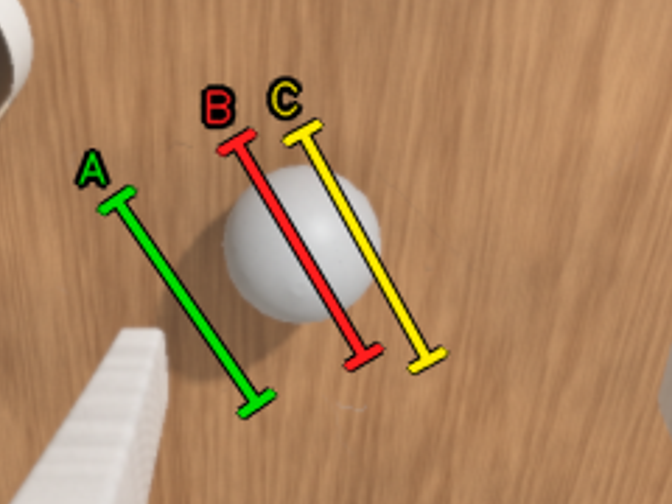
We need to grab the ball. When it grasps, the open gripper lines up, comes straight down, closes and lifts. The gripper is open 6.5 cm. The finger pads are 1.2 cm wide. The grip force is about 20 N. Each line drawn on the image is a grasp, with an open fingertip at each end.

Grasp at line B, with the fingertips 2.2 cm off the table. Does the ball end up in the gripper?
Yes
